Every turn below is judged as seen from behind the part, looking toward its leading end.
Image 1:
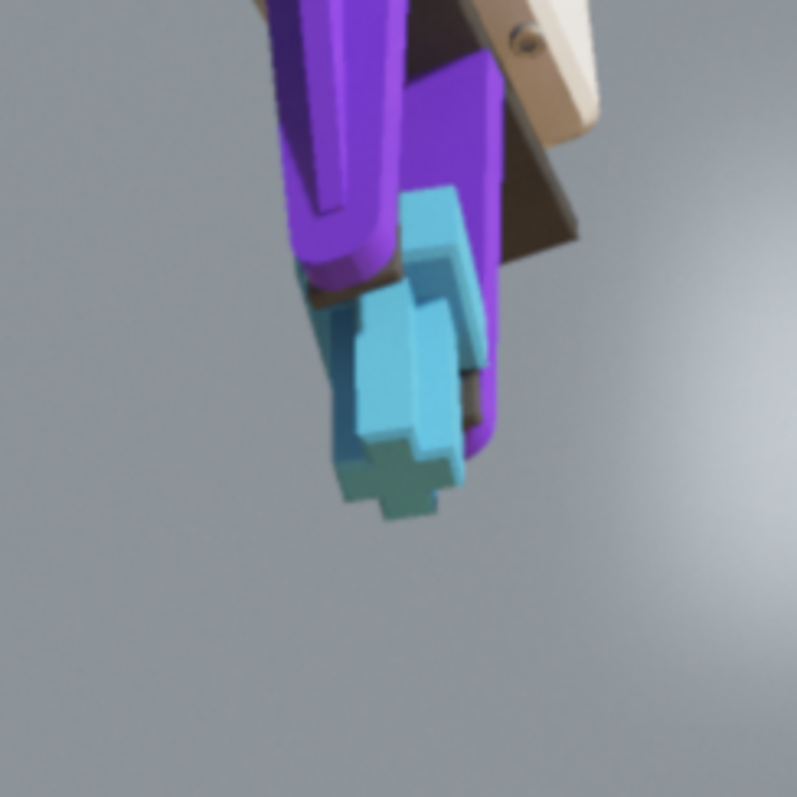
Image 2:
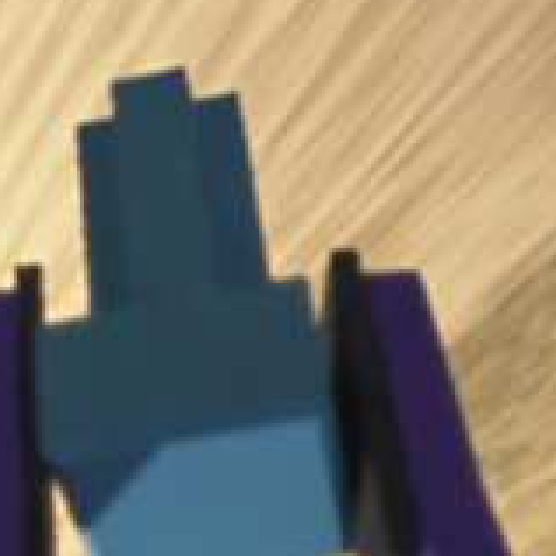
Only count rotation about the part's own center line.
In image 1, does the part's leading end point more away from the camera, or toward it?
Toward
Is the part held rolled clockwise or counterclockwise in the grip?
Counterclockwise
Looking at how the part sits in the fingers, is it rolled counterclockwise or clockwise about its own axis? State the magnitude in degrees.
12 degrees counterclockwise
